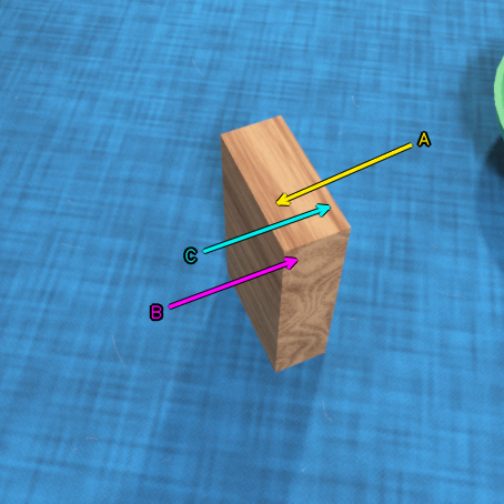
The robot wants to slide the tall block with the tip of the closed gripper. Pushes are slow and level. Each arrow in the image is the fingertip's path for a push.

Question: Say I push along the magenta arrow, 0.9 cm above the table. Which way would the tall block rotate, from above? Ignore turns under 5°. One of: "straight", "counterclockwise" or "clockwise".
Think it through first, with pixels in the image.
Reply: The push goes from (170, 306) to (295, 260).
In the image, it goes mostly right.
The center of mass is at (277, 254). Projected to the push's height, it's at (275, 300).
The push's line passes above the center of mass.
Pushing right, above the center of mass, turns it clockwise.
Answer: clockwise
